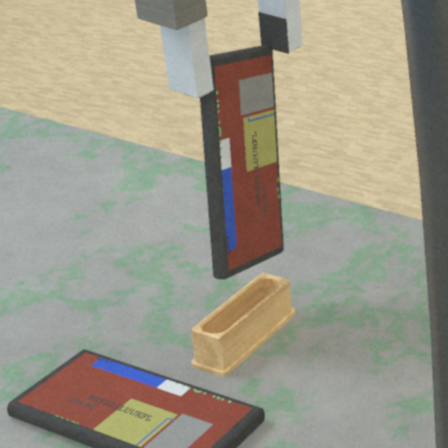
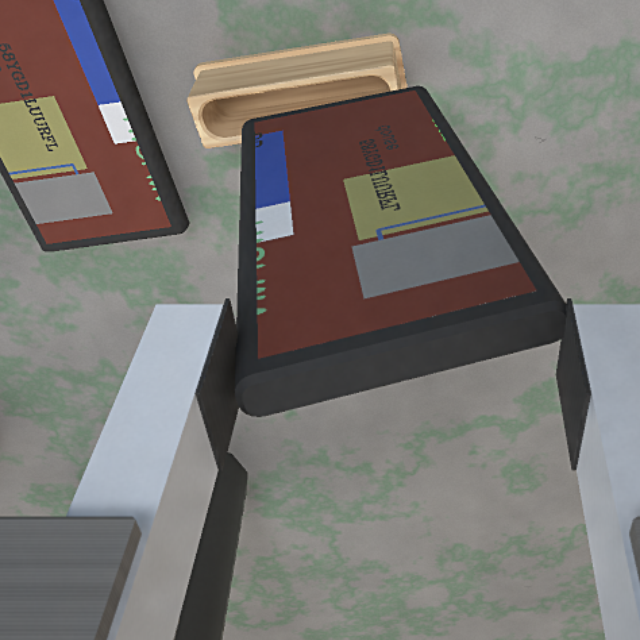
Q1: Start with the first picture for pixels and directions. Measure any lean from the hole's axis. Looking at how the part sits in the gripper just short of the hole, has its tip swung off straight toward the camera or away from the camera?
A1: Its tip has swung 11° toward the camera.

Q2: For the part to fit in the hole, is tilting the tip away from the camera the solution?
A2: Yes

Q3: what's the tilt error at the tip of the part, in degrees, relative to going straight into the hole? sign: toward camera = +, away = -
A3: +11°

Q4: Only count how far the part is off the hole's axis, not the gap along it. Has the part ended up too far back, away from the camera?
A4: Yes

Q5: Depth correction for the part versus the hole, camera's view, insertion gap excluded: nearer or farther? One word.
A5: nearer

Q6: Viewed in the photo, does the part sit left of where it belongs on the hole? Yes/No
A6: No

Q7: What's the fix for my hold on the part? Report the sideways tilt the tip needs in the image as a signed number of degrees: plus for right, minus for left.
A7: 2°

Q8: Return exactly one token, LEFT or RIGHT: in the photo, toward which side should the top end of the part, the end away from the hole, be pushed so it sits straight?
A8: LEFT
